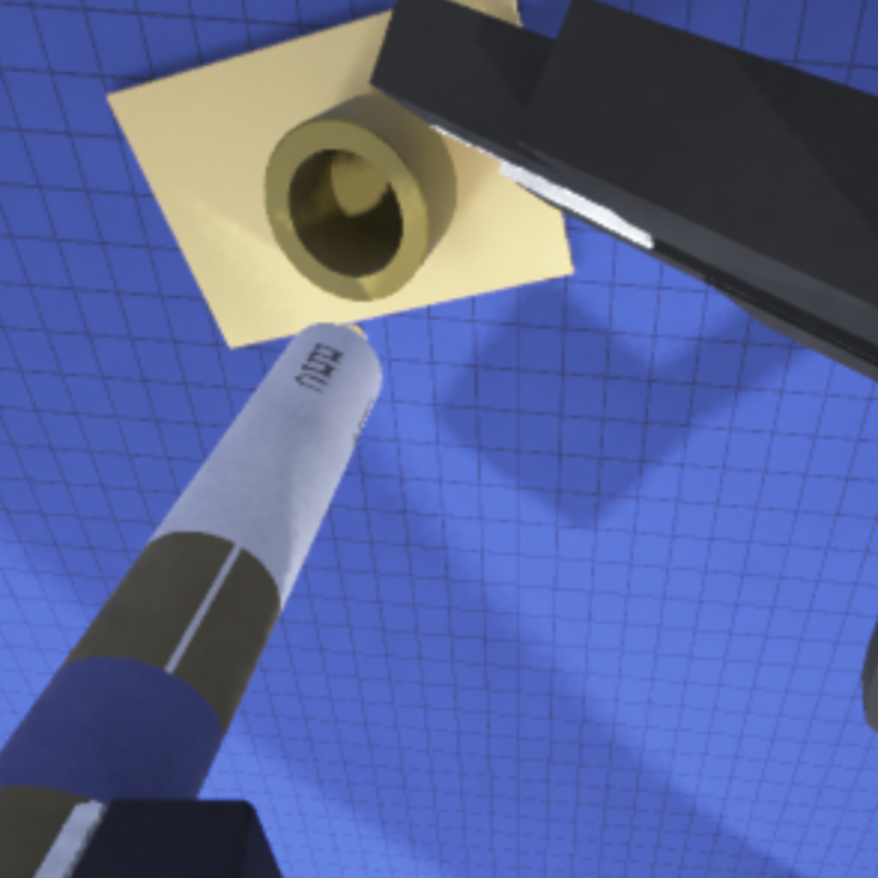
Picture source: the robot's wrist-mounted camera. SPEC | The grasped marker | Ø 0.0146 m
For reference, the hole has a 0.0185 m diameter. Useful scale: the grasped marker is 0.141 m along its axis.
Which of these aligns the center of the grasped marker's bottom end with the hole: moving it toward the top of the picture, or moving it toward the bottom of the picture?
Up
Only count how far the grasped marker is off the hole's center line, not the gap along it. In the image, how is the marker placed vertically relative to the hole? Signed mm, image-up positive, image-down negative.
-17.4 mm
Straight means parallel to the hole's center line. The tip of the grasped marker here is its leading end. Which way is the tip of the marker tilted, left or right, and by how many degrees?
Left, 4 degrees
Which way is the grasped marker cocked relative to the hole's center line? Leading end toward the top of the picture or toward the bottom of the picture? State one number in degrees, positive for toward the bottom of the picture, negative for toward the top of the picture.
0
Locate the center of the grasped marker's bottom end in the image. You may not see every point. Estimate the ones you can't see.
[358, 327]
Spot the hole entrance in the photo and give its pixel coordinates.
[345, 215]
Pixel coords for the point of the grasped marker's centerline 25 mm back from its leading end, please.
[325, 386]
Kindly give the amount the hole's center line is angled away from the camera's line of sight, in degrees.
22
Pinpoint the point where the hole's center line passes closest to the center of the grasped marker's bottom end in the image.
[345, 216]
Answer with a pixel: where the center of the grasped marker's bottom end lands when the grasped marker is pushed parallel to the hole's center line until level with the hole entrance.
[359, 327]
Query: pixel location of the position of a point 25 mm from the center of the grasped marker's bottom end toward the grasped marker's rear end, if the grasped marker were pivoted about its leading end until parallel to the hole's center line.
[313, 385]
